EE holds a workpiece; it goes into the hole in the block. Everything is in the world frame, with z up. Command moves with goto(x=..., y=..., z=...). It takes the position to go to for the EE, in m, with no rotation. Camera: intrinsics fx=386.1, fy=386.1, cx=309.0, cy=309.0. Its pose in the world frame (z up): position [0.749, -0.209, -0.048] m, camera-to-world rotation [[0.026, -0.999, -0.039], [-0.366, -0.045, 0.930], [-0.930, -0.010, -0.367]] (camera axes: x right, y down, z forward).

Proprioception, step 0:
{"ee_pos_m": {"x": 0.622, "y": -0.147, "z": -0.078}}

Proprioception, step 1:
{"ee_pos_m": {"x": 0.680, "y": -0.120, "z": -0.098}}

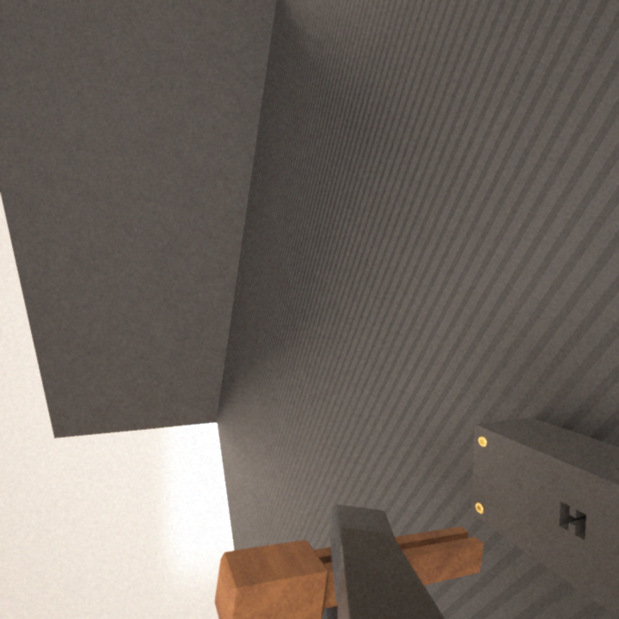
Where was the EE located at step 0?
{"x": 0.622, "y": -0.147, "z": -0.078}

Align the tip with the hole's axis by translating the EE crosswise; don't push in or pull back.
goto(x=0.680, y=-0.120, z=-0.098)
